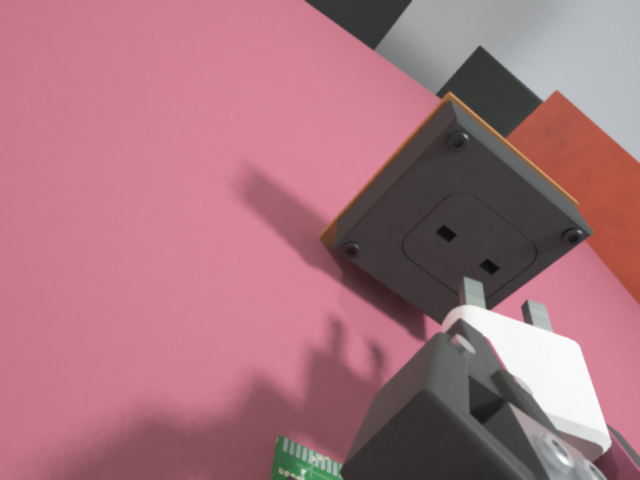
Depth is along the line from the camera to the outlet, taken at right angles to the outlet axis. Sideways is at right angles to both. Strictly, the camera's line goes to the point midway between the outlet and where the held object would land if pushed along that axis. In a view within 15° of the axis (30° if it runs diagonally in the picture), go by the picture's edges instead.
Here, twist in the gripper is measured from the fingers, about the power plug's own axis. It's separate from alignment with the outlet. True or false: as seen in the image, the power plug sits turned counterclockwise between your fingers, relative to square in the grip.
True

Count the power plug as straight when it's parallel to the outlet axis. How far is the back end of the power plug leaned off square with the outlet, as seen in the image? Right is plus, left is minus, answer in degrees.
-4°

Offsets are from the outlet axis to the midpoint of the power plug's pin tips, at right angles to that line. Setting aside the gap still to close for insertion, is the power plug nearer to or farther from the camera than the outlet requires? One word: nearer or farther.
farther

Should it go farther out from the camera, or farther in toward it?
Farther in toward the camera, 4.9 mm.

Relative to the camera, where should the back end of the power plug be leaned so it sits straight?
Toward the camera

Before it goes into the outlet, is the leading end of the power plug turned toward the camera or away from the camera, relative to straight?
toward

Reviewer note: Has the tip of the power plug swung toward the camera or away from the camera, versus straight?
The tip has swung 3° toward the camera.

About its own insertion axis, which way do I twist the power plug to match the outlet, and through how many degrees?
Clockwise, through 20 degrees.

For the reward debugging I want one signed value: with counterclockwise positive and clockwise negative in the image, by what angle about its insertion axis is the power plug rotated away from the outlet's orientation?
20°

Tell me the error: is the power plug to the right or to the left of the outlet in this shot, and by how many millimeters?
To the right, 6.8 millimeters

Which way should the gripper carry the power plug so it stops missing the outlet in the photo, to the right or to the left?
It should carry it to the left.

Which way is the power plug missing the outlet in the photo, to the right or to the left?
It's missing it to the right.
